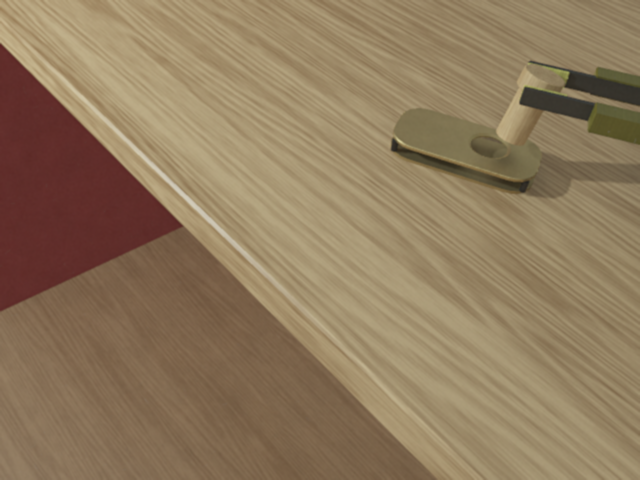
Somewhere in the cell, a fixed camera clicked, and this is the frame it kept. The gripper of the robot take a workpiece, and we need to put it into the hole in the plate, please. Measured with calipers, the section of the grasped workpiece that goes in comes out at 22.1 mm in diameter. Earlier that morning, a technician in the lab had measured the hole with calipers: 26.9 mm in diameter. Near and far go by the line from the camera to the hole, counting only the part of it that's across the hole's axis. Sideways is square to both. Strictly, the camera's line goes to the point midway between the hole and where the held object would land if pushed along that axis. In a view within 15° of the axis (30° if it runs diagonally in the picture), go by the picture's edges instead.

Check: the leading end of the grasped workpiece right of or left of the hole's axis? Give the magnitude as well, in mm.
right, 12.1 mm
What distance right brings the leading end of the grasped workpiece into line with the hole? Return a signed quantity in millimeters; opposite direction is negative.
-12.1
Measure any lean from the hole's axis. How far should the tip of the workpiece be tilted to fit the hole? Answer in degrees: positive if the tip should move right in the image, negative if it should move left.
+9.4°
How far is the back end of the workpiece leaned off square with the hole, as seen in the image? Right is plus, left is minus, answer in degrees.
9.4°
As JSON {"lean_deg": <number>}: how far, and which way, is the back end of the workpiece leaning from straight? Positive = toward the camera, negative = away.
{"lean_deg": -9.6}
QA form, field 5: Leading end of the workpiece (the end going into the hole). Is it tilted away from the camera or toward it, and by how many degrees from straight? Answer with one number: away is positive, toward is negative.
-9.6°
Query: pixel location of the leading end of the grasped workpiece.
[510, 136]
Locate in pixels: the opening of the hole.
[489, 145]
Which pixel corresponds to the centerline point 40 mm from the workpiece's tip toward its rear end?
[538, 87]
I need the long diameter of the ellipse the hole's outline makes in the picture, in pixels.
38 px
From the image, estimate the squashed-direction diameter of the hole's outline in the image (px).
21 px
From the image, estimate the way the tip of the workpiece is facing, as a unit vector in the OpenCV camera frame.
[-0.30, 0.75, 0.59]
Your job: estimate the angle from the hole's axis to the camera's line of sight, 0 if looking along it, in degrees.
56.5°
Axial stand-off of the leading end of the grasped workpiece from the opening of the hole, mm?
11.4 mm
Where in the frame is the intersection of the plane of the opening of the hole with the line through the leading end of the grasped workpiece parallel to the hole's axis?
[506, 149]
